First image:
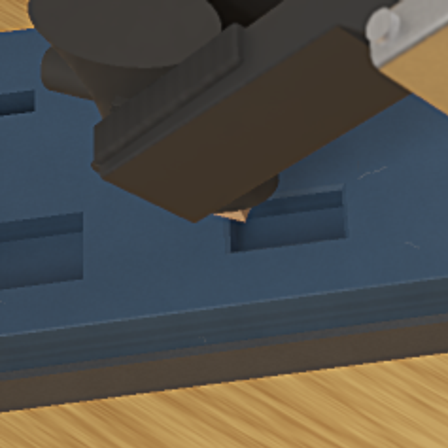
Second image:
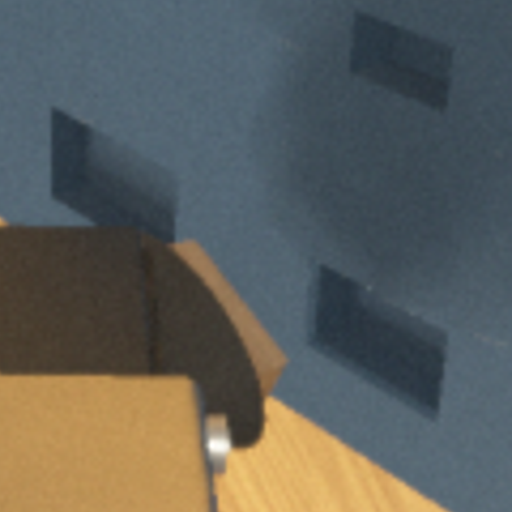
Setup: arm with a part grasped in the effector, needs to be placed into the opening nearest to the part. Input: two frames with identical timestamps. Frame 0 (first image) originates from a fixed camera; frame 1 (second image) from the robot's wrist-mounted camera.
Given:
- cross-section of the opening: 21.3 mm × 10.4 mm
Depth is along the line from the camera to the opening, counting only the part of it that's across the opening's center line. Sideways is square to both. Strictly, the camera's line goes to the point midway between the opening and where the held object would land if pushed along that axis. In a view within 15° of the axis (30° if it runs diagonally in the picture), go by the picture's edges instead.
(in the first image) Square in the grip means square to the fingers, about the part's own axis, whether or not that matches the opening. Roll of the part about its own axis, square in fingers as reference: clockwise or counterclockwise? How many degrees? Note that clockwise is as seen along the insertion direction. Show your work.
Across its leading end, its midline runs from (156, 176) to (254, 201)
Square in the fingers, that would run from (151, 195) to (258, 182)
So it's rolled about 25° clockwise
Final answer: 25° clockwise

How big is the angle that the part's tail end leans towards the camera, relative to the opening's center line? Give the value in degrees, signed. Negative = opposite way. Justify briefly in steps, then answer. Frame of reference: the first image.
If it were straight, the part would be seen about 37° from end-on
It's seen about 38° from end-on
Its tail end leans 38 - 37 = 1° farther from the camera, so its leading end points closer to the camera
Final answer: -1

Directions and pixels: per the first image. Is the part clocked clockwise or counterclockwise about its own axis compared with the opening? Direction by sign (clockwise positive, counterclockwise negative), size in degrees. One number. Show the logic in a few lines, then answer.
Across its leading end, its midline runs from (156, 176) to (254, 201)
Matched to the opening, that would run from (151, 195) to (258, 182)
So it's rolled about 25° clockwise
Final answer: +25

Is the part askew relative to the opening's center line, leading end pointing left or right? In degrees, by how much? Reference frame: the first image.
1° left

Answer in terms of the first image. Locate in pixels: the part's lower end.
(204, 189)

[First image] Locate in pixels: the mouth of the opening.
(285, 218)

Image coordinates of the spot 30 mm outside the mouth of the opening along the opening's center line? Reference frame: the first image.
(243, 123)

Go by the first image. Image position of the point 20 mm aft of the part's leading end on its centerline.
(171, 119)

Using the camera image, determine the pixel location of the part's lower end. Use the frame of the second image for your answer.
(229, 324)

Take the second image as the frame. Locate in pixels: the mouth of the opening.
(372, 338)

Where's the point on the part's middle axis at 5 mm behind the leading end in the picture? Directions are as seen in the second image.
(196, 335)

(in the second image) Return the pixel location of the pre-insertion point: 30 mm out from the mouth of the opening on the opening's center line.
(168, 416)

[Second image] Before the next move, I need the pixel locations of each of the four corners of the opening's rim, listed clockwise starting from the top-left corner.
(314, 264), (442, 335), (433, 414), (309, 339)

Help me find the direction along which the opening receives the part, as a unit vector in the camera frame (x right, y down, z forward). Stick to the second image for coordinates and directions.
[0.84, -0.30, 0.45]

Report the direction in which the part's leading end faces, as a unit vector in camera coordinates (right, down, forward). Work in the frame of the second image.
[0.84, -0.27, 0.47]

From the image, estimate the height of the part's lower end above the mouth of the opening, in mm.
12.0

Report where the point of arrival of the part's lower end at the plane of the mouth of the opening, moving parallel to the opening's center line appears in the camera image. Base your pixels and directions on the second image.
(306, 296)

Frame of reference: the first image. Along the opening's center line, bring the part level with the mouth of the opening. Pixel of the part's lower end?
(223, 224)
